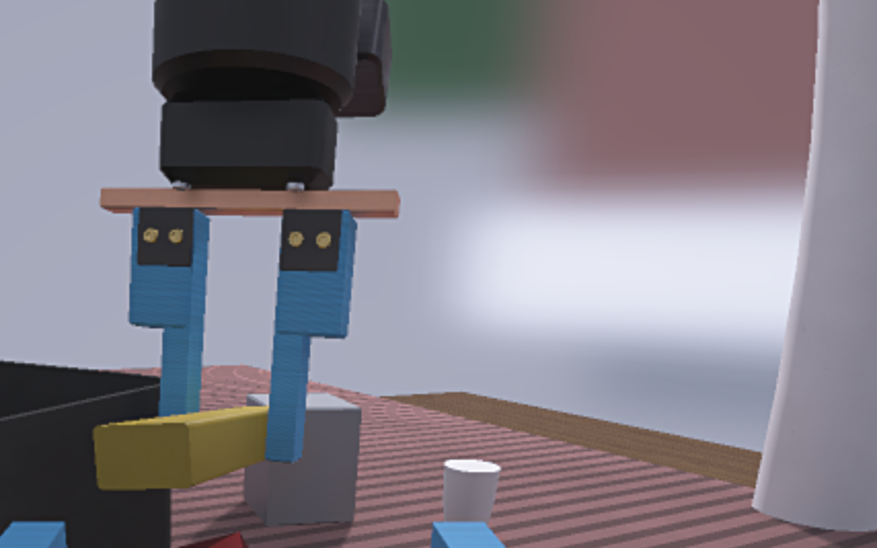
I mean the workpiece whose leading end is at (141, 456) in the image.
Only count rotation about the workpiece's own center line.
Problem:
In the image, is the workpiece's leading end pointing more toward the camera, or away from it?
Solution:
Toward
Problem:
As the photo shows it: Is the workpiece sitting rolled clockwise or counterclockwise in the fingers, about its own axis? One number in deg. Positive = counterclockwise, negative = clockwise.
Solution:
+7
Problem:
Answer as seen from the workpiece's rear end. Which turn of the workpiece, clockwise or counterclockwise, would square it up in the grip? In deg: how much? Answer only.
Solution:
Counterclockwise, 7°
